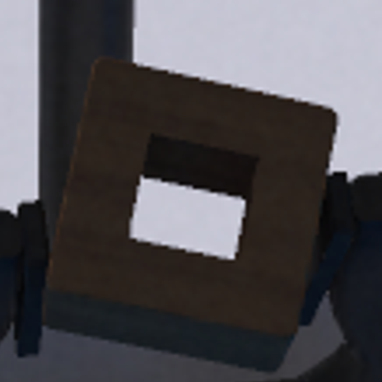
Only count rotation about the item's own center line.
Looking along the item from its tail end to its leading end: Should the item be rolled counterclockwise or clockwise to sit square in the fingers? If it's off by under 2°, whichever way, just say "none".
Clockwise
